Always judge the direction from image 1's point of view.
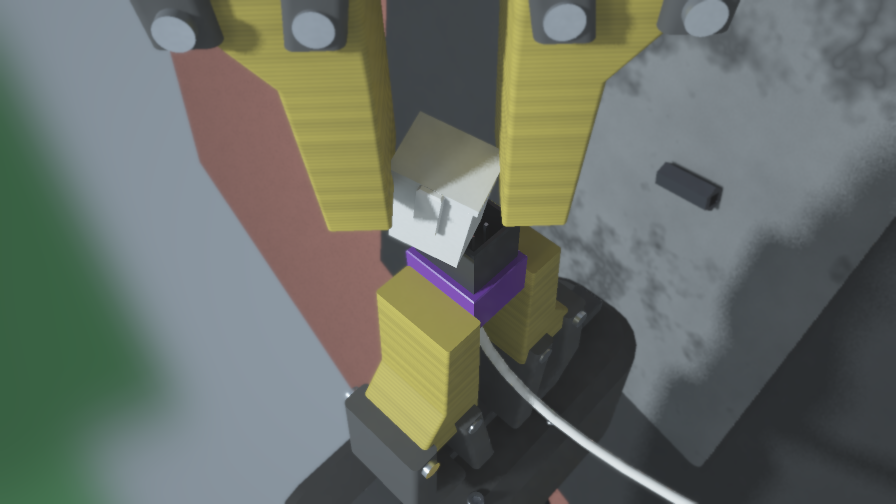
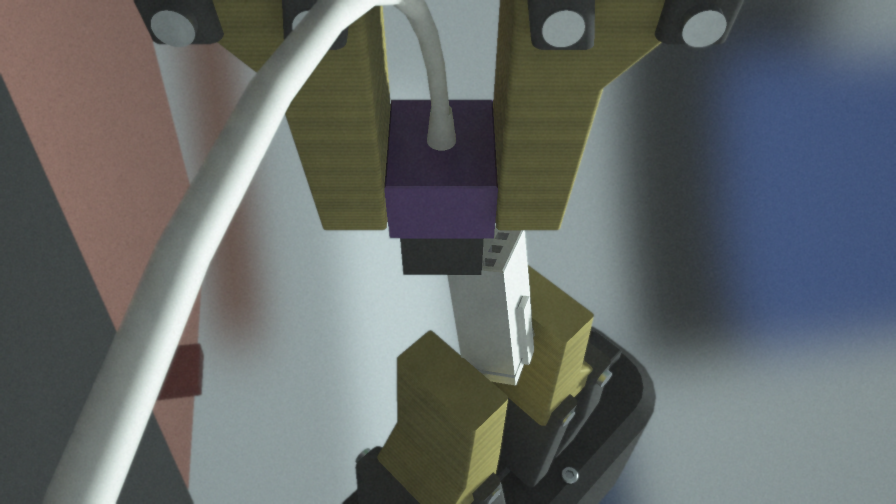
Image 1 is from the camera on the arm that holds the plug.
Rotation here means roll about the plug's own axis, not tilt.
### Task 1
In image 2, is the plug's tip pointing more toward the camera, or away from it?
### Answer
Toward

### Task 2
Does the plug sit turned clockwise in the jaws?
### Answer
Yes
